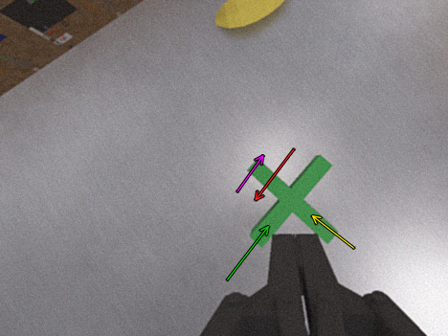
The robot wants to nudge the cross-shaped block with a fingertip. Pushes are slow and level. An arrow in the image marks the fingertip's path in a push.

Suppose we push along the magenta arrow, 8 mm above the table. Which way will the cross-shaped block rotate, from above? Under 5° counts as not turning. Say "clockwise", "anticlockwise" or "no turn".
clockwise
